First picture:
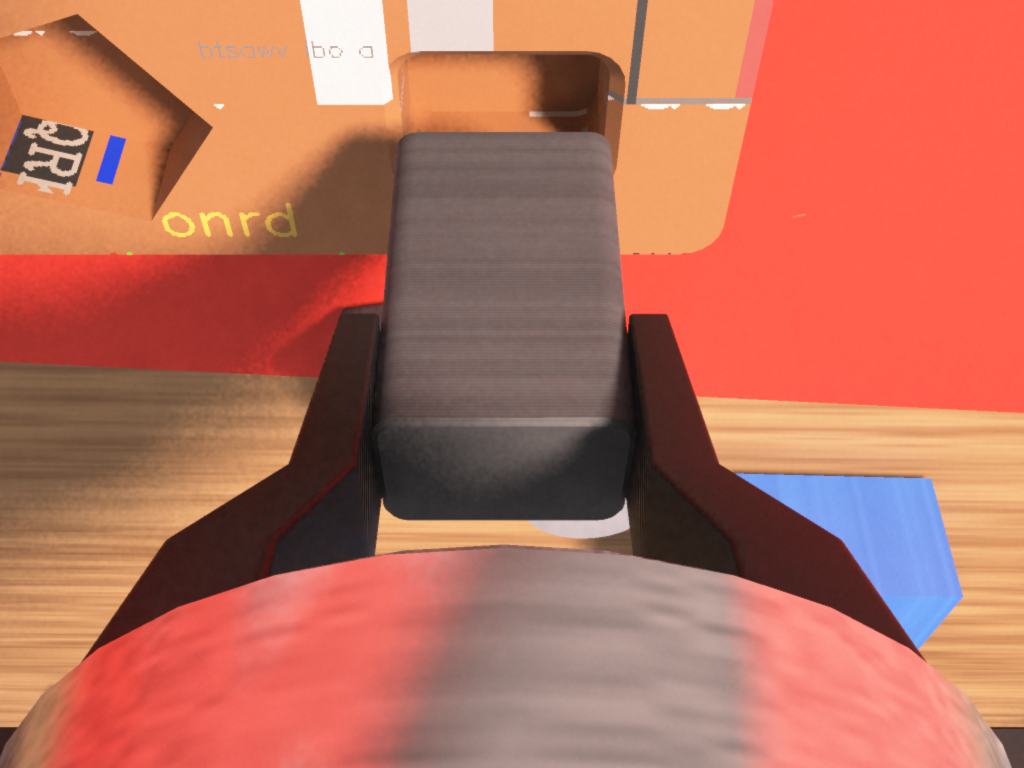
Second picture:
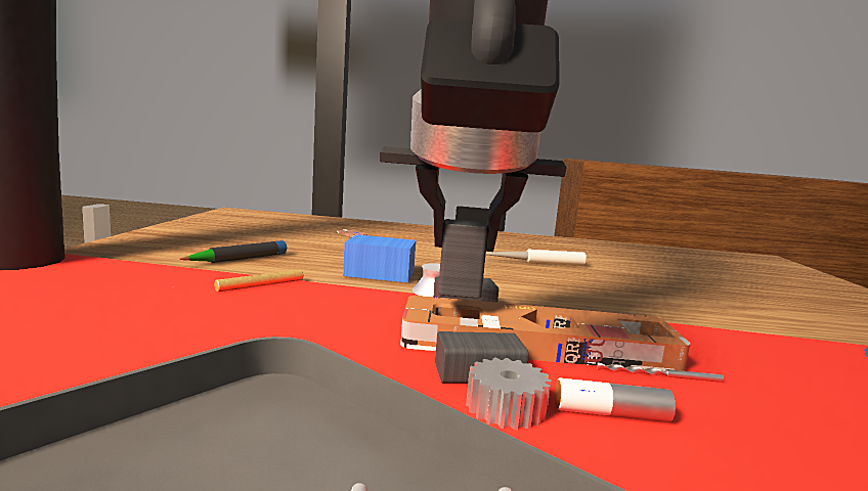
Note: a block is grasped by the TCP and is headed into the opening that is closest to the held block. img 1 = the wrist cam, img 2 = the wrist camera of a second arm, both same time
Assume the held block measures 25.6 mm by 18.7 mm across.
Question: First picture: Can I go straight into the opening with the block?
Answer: Yes. It's lined up and straight, so guide it straight in.
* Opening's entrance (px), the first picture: (503, 127)
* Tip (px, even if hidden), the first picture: (503, 188)
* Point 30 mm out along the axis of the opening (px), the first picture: (503, 301)
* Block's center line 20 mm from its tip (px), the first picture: (503, 309)
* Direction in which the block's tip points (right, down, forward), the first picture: [0.00, -0.80, 0.60]
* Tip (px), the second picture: (459, 292)
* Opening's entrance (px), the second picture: (457, 310)
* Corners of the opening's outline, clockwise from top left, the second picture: (436, 303), (479, 307), (480, 318), (434, 314)
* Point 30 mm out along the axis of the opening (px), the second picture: (462, 262)
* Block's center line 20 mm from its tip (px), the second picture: (462, 260)
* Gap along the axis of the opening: 11.7 mm
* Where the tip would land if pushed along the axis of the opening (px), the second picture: (457, 311)
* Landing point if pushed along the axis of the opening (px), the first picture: (503, 125)
